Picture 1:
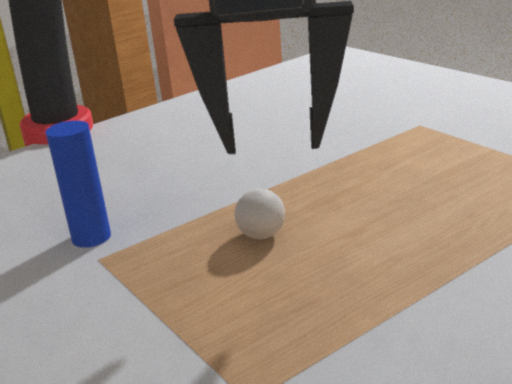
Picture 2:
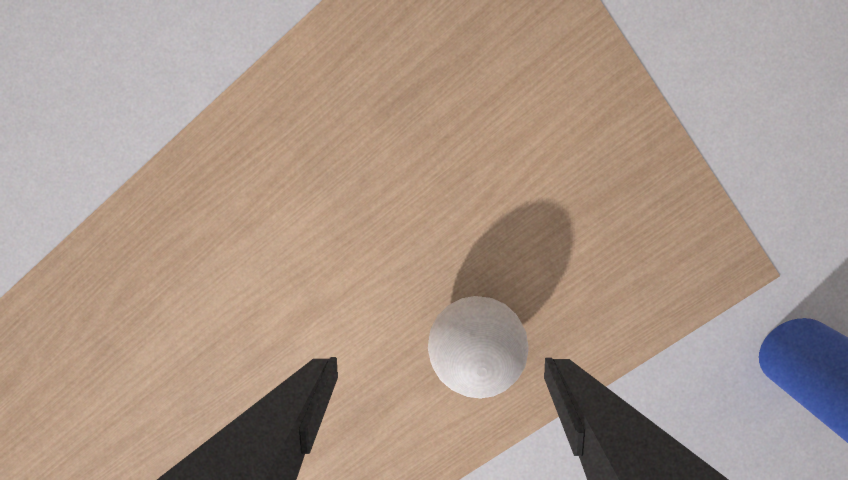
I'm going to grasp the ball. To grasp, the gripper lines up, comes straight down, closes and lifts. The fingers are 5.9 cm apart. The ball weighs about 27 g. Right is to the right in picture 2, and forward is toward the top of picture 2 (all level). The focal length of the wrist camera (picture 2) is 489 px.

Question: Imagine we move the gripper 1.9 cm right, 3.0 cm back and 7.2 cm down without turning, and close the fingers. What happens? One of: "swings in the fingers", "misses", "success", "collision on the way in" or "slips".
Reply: success
